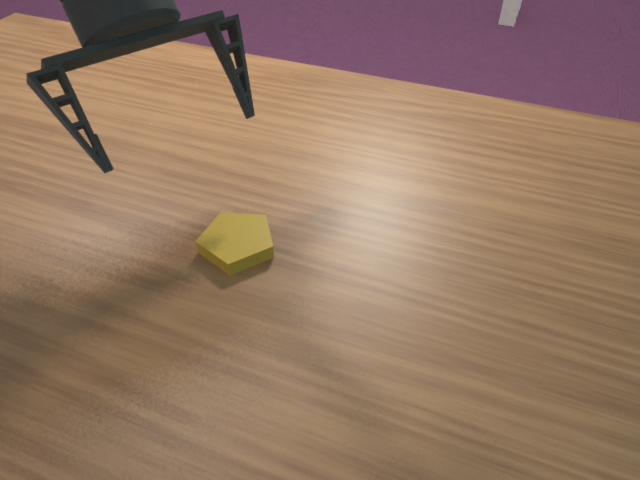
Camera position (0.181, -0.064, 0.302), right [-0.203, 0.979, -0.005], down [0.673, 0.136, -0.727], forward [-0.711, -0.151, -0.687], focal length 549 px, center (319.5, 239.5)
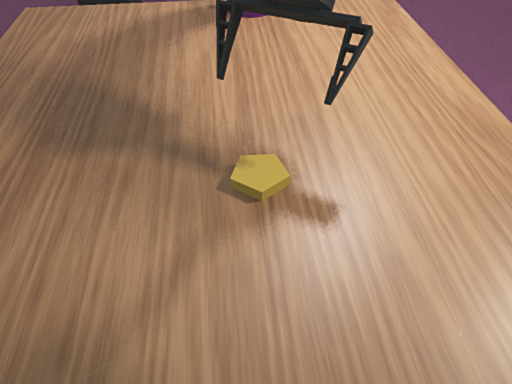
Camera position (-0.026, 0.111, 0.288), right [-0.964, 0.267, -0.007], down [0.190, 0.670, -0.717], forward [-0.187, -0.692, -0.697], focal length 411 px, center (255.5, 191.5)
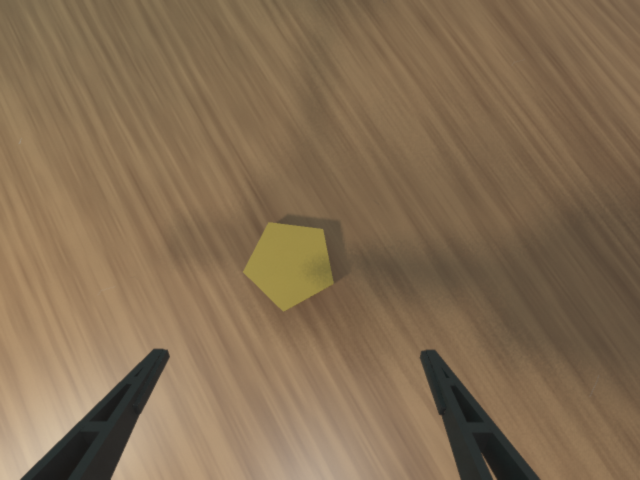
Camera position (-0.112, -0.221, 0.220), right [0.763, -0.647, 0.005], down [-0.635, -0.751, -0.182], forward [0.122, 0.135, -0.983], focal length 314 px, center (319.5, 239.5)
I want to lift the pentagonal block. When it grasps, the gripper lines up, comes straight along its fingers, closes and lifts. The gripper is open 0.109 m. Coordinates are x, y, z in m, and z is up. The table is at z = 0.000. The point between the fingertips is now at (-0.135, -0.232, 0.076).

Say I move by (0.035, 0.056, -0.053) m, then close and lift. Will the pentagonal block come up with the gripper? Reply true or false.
false

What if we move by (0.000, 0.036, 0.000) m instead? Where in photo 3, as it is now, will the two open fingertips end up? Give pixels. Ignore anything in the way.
(122, 288) and (364, 289)

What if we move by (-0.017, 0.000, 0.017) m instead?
(110, 390) and (402, 391)

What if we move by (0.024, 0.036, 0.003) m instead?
(163, 251) and (406, 253)

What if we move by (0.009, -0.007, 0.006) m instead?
(189, 354) and (452, 355)

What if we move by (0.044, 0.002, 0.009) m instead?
(241, 282) and (497, 284)

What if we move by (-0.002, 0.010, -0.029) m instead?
(180, 331) and (386, 332)
